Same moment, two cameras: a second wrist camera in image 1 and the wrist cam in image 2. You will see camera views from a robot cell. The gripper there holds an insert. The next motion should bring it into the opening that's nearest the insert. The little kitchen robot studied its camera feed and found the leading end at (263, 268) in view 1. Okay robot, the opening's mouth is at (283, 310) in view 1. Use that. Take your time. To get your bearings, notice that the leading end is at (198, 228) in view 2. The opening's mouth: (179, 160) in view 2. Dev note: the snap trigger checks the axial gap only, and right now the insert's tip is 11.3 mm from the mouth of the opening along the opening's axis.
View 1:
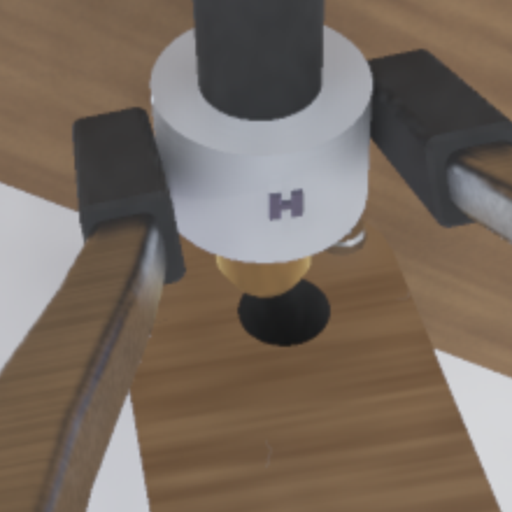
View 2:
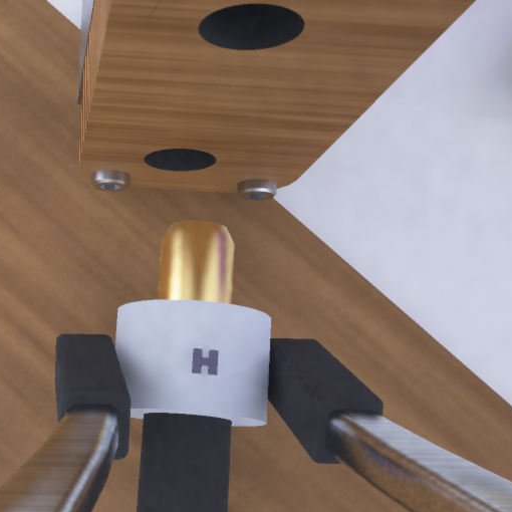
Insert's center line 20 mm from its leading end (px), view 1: (260, 137)
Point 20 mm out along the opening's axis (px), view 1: (275, 188)
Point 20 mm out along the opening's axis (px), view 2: (175, 289)
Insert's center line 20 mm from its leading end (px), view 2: (190, 362)
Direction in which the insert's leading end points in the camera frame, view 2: [0.09, -0.97, 0.21]
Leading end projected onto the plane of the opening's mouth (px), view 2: (200, 154)
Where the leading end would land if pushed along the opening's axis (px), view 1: (268, 335)

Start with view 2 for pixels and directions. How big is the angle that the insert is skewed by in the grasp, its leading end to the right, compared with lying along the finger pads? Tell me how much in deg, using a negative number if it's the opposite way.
+4

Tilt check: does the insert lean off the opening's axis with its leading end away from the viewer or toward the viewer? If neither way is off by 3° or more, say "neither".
neither

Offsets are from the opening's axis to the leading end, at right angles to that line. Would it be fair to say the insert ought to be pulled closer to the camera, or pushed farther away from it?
pushed

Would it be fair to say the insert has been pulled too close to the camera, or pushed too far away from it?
pulled

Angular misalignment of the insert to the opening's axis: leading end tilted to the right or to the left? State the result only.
Right

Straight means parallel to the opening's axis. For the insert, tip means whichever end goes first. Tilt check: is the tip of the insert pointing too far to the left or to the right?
right
